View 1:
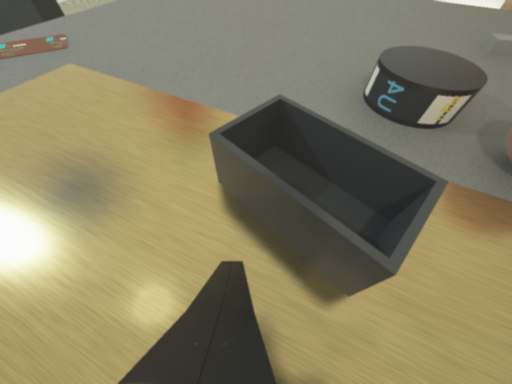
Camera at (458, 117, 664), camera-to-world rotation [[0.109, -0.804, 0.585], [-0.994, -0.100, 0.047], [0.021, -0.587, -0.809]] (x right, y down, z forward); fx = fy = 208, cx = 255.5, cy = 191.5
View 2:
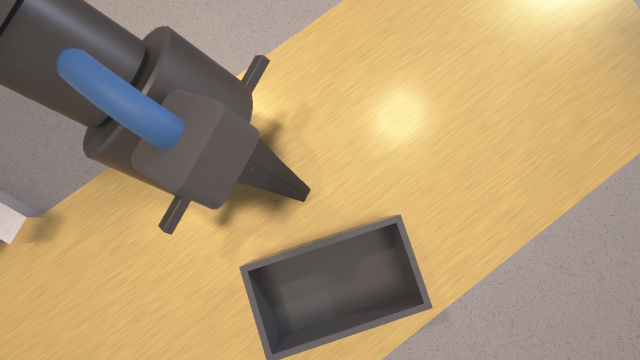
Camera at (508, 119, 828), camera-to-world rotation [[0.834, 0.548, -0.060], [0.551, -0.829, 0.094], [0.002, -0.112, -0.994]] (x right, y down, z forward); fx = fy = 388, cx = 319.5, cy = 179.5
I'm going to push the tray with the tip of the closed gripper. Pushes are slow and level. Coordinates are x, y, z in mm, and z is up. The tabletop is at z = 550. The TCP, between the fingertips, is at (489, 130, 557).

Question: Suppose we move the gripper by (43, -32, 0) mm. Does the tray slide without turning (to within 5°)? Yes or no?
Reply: Yes

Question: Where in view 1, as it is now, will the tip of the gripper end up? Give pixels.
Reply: (296, 200)
